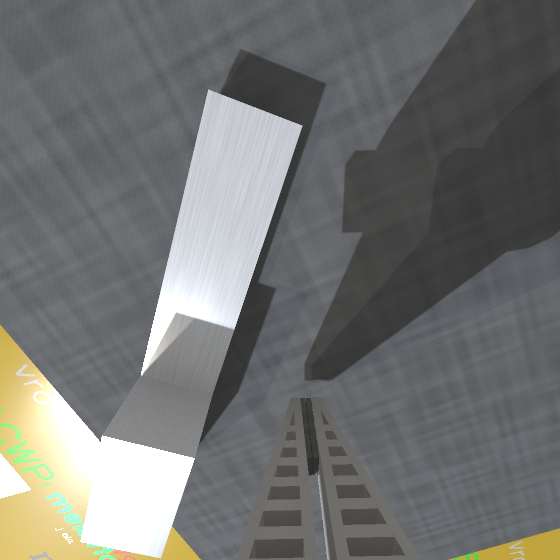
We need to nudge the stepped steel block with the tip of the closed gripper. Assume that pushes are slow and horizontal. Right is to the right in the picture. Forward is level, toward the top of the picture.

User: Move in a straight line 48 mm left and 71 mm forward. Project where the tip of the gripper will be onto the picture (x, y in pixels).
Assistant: [178, 251]

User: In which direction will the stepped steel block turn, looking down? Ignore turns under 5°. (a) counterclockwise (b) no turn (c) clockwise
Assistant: a

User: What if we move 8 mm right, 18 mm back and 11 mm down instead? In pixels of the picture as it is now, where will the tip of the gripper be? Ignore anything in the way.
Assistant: [318, 419]
